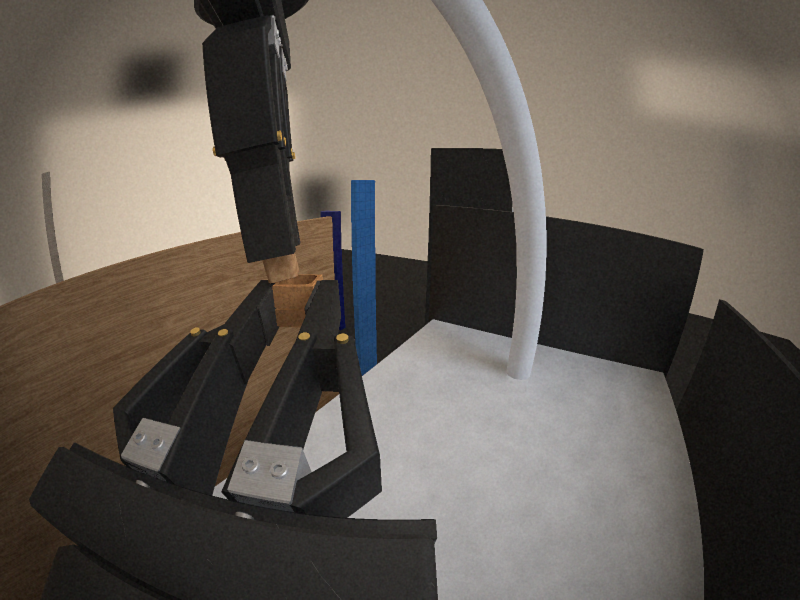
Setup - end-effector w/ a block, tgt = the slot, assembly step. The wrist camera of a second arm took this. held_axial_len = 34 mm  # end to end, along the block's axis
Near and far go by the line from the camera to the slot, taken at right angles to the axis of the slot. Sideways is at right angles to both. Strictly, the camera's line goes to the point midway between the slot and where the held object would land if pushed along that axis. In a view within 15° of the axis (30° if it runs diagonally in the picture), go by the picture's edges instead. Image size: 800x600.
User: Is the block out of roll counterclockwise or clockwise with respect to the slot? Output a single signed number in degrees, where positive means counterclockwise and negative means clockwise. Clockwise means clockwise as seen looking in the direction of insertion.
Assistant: 12
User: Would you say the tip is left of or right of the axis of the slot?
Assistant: left
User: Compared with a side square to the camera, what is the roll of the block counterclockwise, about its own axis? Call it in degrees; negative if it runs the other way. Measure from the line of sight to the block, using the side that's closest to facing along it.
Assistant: -11
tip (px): [284, 276]
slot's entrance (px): [298, 279]
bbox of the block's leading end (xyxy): [268, 268, 299, 284]
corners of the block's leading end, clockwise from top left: [272, 275], [299, 268], [297, 277], [268, 284]
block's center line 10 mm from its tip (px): [279, 259]
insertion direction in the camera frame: [-0.02, 0.94, 0.34]
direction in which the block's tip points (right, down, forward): [0.15, 0.90, 0.40]
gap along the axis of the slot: 1.8 mm
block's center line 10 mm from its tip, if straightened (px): [283, 258]
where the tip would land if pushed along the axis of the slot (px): [284, 279]
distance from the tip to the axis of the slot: 8.0 mm
